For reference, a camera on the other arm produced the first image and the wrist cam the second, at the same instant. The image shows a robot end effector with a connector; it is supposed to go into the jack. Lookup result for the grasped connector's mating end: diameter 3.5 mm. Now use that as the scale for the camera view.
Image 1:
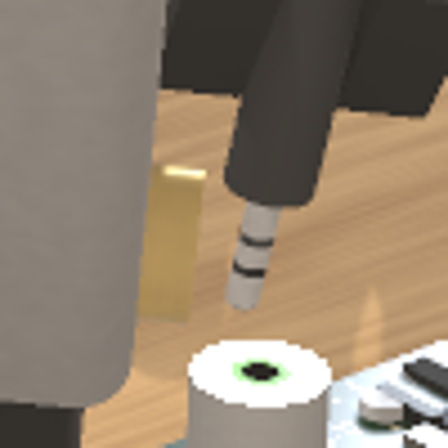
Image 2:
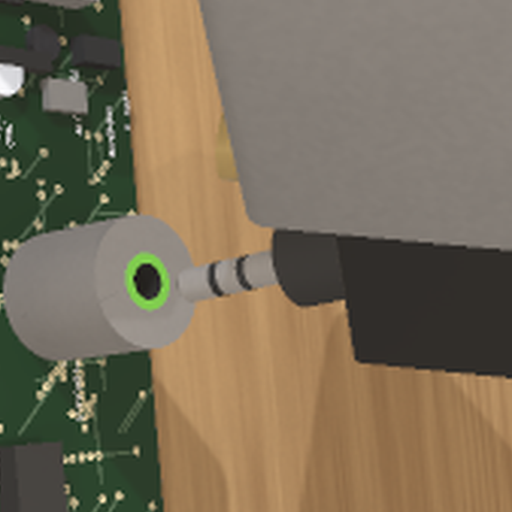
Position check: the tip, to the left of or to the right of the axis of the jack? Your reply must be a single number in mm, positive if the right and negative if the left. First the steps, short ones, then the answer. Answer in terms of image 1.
Tip at (240,304), jack at (260,372)
Gap along the axis ≈ 7.5 mm
Pushed straight in, it lands at (237,369)
Its miss has a component of 22.9 px to the left
Scale that way ≈ 9.8 px/mm
Offset = 22.9 / 9.8 = 2.3 mm
So: -2.3

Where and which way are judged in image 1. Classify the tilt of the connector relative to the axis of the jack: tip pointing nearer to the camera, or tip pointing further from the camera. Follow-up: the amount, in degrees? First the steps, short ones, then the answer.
If it were straight, the connector would be seen about 64° from end-on
It's seen about 60° from end-on
Its back end leans 64 - 60 = 4° nearer to the camera, so its tip points further from the camera
So: 4° further

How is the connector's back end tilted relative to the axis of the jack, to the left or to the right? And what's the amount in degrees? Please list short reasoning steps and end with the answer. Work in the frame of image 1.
Tip at (240,304)
30 mm back along its center line: (302,43)
If it were straight, that would be at (254,29)
The difference has a component of 48.3 px to the right
At about 10.34 px/mm, that's 48.3 / 10.34 = 4.7 mm
Its back end leans asin(4.7 / 30) = 9° that way, so its tip points to the left
So: 9° right
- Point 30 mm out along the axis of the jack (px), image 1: (274,102)
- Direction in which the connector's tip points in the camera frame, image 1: [-0.14, 0.86, 0.49]
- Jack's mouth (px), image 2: (147,281)
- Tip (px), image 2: (184,286)
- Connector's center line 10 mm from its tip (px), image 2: (264,268)
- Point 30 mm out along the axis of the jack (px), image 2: (363,243)
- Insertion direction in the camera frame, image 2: [-0.80, 0.09, 0.59]
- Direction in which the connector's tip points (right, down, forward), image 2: [-0.88, 0.16, 0.46]
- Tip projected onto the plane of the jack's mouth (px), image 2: (135,295)

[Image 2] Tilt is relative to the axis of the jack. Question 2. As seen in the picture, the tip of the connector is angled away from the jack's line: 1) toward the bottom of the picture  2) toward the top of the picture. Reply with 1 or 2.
1

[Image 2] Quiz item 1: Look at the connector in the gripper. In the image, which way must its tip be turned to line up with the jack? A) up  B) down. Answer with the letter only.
A

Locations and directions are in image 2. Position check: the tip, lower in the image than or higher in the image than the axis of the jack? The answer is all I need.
Lower

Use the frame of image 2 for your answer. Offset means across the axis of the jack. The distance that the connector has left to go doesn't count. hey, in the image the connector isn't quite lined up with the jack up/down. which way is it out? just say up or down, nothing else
down
